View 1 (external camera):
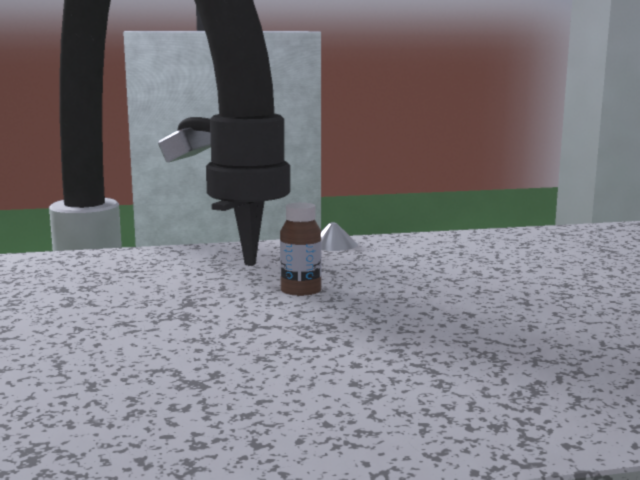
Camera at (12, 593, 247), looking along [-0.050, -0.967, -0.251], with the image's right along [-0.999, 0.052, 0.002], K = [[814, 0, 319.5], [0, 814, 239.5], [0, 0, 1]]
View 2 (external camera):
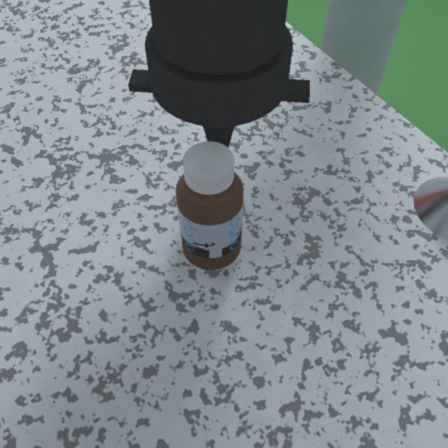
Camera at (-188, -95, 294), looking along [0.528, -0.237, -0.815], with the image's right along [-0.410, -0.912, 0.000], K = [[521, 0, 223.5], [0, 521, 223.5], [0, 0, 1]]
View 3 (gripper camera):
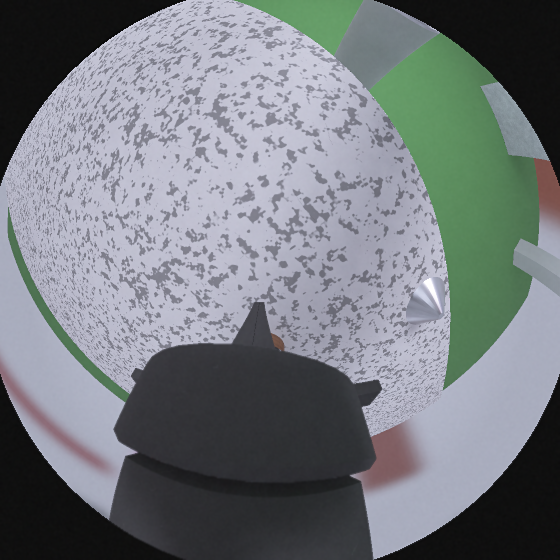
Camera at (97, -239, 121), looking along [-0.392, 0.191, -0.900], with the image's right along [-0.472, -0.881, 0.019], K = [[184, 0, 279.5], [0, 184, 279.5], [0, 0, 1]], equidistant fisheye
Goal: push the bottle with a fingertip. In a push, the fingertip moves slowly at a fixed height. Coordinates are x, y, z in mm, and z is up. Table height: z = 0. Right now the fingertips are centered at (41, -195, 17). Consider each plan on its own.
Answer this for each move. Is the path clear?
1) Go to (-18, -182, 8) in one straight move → No
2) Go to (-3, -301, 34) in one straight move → Yes
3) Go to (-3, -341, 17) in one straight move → Yes
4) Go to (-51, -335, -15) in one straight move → No
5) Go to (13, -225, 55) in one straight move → Yes
